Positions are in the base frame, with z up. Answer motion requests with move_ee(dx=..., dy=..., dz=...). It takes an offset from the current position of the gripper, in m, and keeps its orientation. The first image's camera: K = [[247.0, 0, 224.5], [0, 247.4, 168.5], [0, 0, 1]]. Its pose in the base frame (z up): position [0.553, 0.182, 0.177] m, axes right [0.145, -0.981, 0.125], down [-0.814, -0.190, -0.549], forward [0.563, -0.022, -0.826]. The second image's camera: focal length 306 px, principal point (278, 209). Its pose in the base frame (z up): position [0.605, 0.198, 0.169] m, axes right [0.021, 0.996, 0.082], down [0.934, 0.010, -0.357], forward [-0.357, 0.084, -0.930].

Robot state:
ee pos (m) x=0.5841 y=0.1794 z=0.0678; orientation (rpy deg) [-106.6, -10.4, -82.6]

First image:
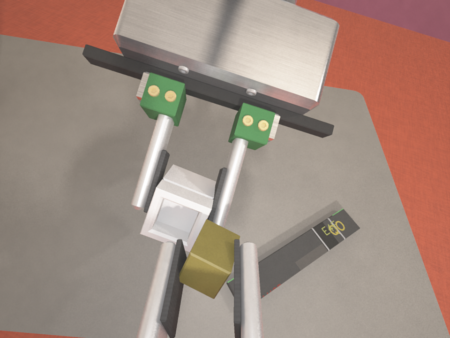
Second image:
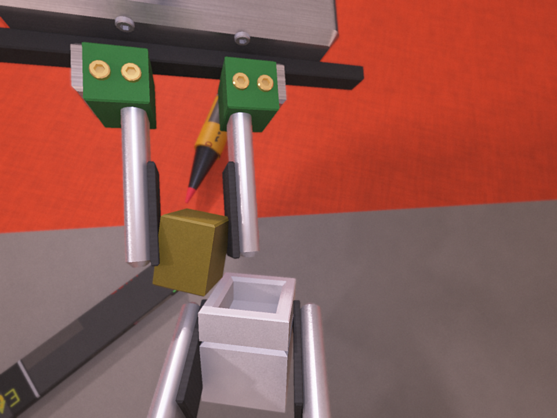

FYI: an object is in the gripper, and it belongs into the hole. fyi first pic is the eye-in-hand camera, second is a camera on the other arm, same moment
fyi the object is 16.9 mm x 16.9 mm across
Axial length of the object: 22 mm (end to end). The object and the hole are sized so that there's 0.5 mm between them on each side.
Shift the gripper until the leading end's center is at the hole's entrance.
move_ee(dx=0.0039, dy=0.0207, dz=0.0010)
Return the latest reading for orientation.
[-106.6, -10.4, -82.6]
